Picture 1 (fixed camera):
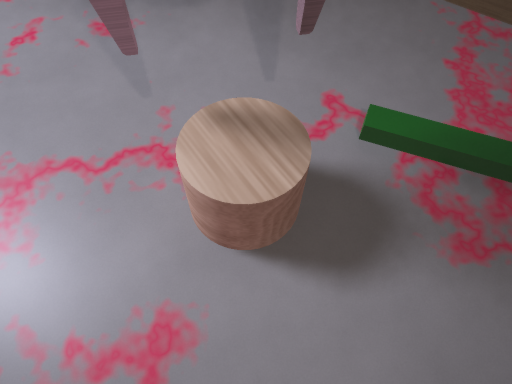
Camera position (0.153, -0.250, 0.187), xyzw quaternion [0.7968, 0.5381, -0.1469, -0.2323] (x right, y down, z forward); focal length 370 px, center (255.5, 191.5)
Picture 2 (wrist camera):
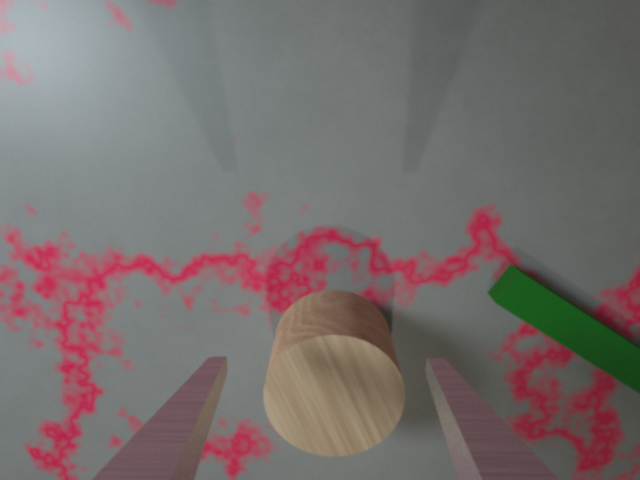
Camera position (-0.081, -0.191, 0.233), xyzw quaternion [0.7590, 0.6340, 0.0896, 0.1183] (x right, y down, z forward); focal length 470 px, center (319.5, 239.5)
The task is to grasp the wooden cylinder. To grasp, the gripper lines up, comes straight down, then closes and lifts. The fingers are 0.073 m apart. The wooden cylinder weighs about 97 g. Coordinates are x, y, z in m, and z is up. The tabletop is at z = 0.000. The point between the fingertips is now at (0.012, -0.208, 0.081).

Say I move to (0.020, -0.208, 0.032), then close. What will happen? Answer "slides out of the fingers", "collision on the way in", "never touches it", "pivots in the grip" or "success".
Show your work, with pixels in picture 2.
Open fingertips: (253, 322) and (408, 322)
Their height above the table: 0.032 m
Way in: clear.
The fingers overlap it by 0.018 m from their tips.
They meet a corner or a slope.
That's too steep for friction to hold.
Answer: slides out of the fingers

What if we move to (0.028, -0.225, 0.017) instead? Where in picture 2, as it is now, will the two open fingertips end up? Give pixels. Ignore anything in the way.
(227, 328) and (371, 329)

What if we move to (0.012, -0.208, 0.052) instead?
(240, 326) and (412, 327)

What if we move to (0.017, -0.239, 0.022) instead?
(194, 317) and (341, 318)

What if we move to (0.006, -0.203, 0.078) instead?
(238, 343) and (436, 344)

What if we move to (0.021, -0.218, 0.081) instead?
(208, 389) and (403, 390)

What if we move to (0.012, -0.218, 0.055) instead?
(218, 333) and (391, 334)
